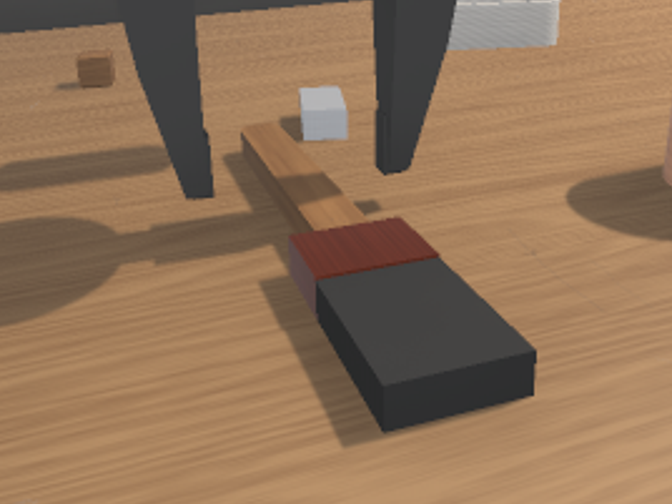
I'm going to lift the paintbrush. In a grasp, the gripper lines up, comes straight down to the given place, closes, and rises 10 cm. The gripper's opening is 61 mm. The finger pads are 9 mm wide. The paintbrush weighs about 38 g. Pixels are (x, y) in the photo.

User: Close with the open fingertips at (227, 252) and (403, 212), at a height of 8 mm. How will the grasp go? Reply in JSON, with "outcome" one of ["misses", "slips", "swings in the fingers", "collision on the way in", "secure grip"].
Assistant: {"outcome": "secure grip"}
